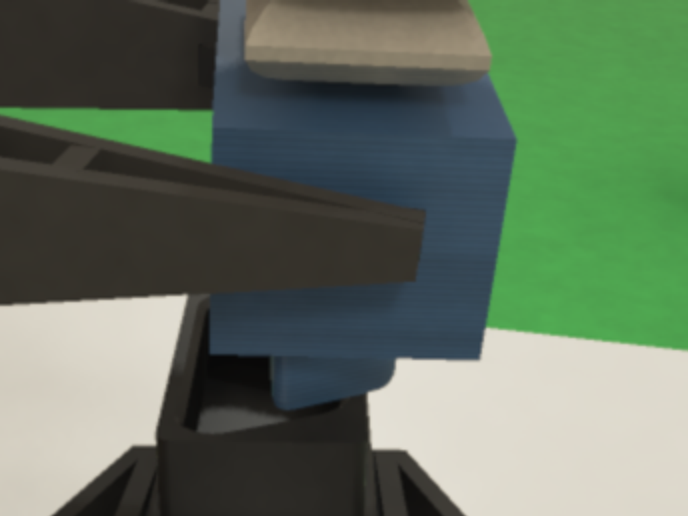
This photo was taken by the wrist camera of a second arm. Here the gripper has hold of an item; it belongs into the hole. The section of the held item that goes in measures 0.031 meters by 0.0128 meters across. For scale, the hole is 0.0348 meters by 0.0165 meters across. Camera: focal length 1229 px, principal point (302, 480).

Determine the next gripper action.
Swing the item's rear end 2 degrees left and 6 degrees away from the camera, pivoting on its tip. Roll it 3 degrees clockwise, as seen from its rear end. Move the item 0.67 cm left and 0.41 cm away from the camera. Then push it straight in.
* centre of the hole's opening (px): (267, 356)
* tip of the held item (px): (328, 334)
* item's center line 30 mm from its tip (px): (349, 60)
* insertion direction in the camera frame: [-0.01, 0.86, 0.52]
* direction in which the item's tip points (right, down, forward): [-0.05, 0.79, 0.61]
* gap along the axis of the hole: 0.46 cm
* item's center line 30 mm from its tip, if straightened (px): (335, 50)
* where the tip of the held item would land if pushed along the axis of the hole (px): (327, 372)
